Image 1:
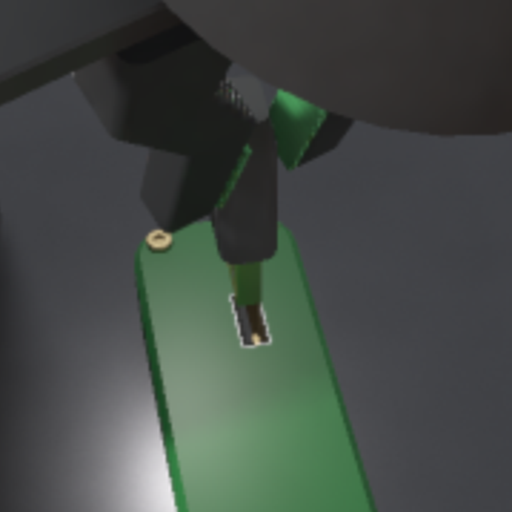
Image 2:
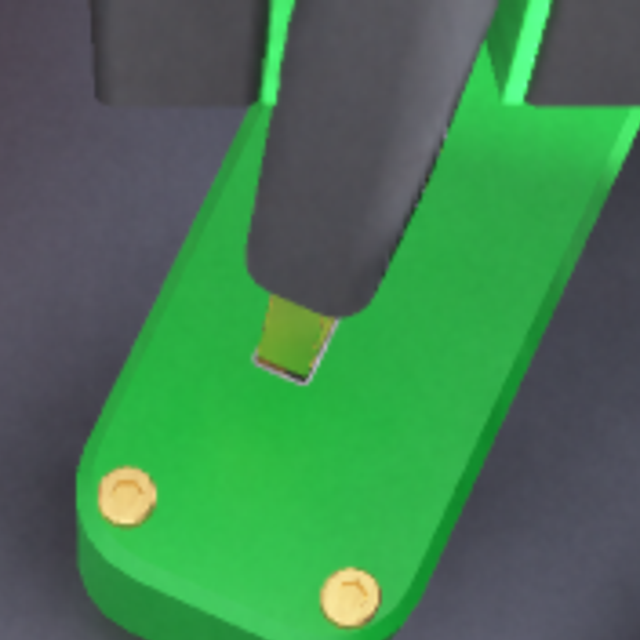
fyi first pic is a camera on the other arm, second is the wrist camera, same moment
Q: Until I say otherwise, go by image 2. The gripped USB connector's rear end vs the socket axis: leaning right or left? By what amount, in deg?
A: 0 deg

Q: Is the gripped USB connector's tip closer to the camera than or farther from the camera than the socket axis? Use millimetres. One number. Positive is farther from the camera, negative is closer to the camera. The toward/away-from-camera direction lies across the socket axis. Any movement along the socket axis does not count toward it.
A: -3

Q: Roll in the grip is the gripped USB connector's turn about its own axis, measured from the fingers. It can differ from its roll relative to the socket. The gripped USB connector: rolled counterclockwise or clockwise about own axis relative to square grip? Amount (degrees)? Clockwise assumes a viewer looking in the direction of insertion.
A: 25 deg clockwise
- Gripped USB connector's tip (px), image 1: (243, 280)
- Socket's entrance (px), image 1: (250, 318)
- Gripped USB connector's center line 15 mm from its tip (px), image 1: (242, 221)
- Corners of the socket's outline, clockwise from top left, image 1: (231, 295), (256, 291), (269, 342), (243, 346)
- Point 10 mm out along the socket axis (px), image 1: (249, 281)
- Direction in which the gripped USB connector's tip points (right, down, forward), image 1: [-0.08, 0.67, 0.74]
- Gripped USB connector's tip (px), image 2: (311, 302)
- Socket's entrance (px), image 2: (309, 309)
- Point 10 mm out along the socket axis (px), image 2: (329, 244)
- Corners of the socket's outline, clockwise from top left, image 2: (314, 236), (364, 258), (305, 383), (254, 361)
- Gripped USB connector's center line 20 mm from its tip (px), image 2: (357, 146)
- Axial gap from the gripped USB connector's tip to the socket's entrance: 7 mm
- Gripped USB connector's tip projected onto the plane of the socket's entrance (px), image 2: (299, 344)
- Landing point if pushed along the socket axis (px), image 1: (244, 306)

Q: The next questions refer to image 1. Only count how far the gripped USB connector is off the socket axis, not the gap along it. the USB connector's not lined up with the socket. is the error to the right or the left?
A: to the left

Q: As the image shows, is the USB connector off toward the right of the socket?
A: No
